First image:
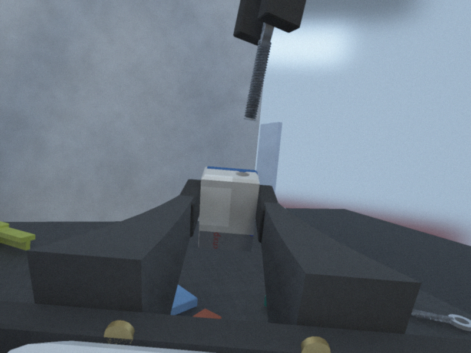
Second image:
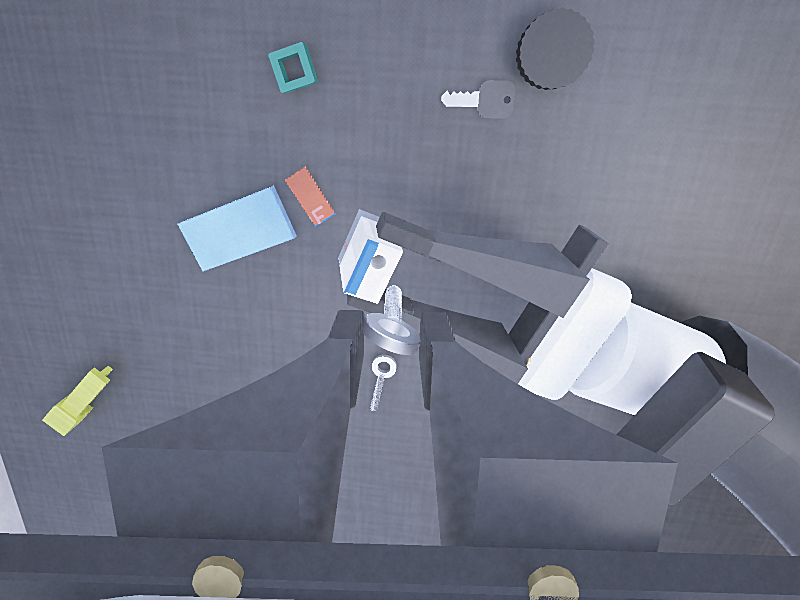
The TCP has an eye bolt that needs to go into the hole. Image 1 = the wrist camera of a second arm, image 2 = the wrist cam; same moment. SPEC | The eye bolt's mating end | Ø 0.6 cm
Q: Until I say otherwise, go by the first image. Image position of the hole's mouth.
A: [242, 173]
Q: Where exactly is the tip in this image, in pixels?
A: [249, 119]
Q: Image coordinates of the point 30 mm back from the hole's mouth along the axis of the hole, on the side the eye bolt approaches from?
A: [248, 111]
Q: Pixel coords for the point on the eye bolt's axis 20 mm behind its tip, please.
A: [258, 74]
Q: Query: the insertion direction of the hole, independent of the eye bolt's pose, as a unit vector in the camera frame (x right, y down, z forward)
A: [-0.07, 0.93, 0.36]
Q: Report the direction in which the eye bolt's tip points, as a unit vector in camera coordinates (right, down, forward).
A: [-0.19, 0.97, 0.12]
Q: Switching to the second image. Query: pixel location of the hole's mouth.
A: [378, 262]
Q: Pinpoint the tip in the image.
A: [393, 292]
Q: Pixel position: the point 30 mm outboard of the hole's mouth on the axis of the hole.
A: [389, 297]
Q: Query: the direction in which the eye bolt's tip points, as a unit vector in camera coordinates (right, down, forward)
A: [0.02, -0.31, 0.95]
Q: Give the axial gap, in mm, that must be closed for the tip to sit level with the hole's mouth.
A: 26 mm
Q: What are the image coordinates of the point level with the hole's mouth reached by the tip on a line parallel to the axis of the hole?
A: [383, 262]
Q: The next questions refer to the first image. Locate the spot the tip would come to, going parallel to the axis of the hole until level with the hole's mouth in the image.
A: [244, 175]
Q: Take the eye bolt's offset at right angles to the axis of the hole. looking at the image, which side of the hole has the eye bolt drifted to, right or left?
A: right
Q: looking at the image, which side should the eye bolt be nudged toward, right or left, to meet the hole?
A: left
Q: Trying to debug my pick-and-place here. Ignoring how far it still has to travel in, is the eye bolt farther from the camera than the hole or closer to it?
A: Closer
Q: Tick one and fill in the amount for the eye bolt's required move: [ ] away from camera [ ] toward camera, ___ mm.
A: Away from camera, 2 mm
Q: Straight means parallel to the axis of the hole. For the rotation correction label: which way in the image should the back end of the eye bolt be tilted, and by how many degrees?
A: Left, 6°
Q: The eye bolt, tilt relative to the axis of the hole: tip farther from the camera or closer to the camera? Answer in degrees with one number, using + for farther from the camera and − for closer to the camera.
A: -14
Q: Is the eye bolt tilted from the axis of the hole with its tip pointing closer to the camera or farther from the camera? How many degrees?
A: 14 degrees closer
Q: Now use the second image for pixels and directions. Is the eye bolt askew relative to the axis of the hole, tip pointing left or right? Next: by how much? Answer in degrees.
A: 6 degrees right
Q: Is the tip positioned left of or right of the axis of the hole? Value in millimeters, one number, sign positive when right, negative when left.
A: +2
